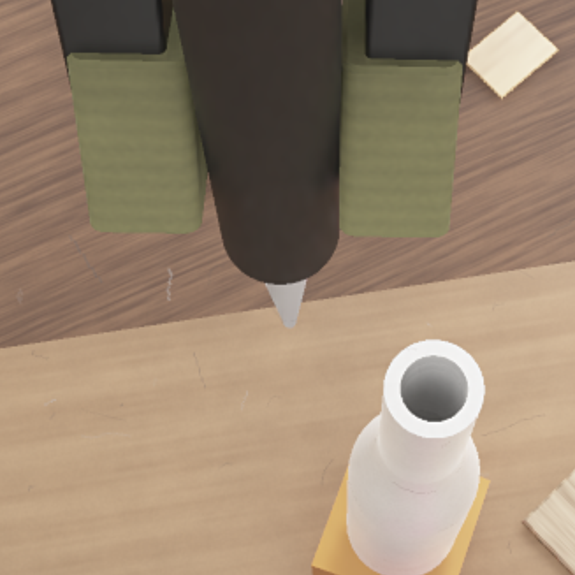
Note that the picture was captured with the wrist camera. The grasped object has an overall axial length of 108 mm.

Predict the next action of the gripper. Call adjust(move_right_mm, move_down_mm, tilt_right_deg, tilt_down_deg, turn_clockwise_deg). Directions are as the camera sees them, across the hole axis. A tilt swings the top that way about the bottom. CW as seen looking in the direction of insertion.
adjust(20.9, 3.0, 0, 0, 0)
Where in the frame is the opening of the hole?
(434, 388)
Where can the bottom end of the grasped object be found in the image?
(289, 322)
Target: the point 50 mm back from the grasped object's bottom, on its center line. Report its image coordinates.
(276, 185)
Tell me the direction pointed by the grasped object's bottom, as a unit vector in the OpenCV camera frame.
[-0.04, 0.35, 0.94]
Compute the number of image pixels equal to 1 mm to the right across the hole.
6.7
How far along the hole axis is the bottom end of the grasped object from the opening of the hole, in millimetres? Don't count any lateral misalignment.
Can't tell exactly from nearly end-on: probably 11 to 35 mm. A look from the side would help.
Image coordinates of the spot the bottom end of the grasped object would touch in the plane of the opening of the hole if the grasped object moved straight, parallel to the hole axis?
(294, 367)
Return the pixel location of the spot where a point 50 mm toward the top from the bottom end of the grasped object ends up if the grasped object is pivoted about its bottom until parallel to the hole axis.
(274, 185)
